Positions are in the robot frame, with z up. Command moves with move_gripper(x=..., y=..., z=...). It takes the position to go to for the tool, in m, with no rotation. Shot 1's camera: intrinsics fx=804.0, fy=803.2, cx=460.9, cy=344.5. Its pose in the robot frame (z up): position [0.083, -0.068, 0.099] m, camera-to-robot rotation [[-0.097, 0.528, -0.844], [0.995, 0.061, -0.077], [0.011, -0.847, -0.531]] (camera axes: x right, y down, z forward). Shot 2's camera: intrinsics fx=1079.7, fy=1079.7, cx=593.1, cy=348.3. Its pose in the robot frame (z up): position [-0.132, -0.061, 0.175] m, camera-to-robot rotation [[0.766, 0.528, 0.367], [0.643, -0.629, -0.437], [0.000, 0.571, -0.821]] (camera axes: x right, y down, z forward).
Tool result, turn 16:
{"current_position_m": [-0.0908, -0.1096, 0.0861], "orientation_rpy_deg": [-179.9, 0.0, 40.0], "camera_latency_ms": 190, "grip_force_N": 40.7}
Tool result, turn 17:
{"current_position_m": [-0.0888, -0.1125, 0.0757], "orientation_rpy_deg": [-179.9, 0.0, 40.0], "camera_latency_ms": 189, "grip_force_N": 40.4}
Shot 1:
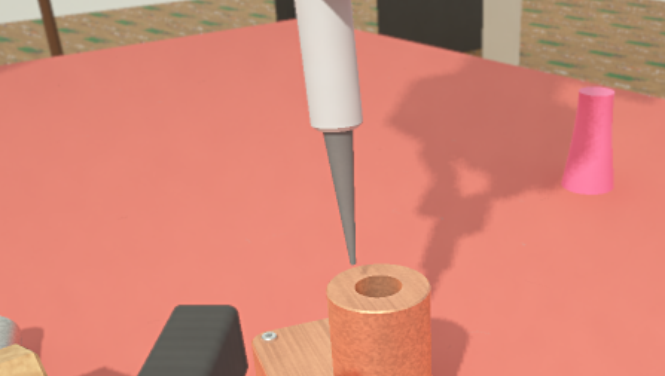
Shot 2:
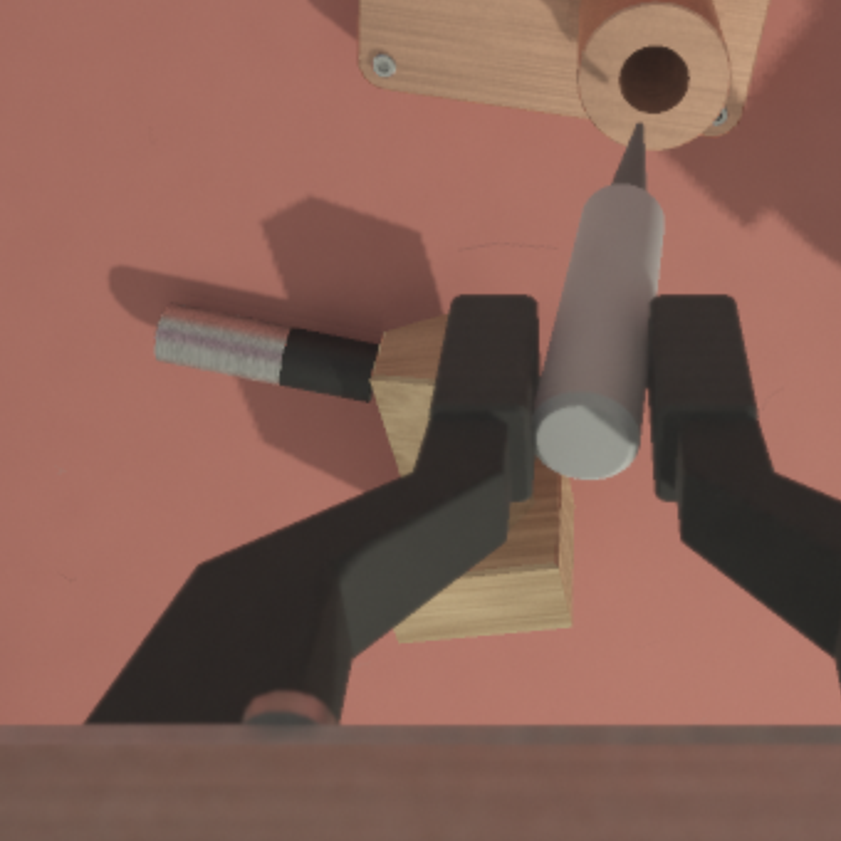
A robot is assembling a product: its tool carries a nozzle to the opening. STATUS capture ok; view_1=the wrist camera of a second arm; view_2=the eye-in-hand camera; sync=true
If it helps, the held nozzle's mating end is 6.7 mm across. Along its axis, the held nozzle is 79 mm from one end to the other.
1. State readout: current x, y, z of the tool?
[-0.0888, -0.1125, 0.0757]

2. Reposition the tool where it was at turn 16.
move_gripper(x=-0.0908, y=-0.1096, z=0.0861)

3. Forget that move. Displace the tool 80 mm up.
move_gripper(x=-0.0888, y=-0.1125, z=0.1557)

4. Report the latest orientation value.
[-179.9, 0.0, 40.0]

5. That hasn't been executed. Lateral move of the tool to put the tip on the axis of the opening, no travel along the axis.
move_gripper(x=-0.0903, y=-0.1071, z=0.0757)
